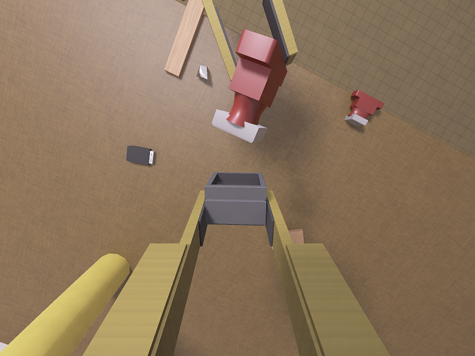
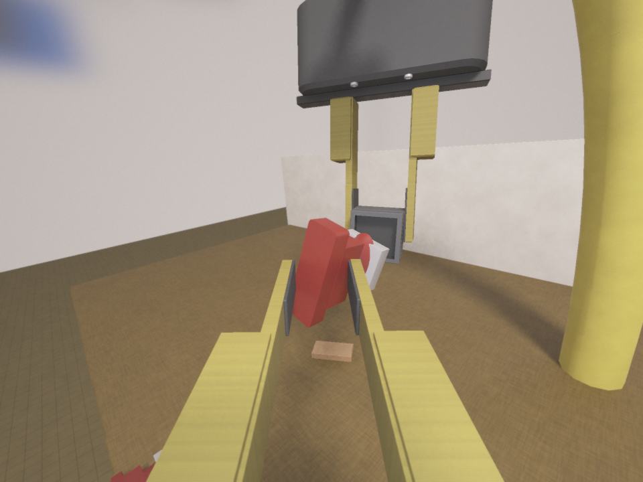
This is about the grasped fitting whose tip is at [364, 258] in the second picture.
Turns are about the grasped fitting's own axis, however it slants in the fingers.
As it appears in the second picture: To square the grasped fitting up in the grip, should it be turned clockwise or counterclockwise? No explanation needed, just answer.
Counterclockwise

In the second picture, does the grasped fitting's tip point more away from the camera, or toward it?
Away

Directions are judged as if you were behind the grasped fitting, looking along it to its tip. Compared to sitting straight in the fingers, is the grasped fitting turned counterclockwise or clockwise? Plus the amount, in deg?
19.9° clockwise
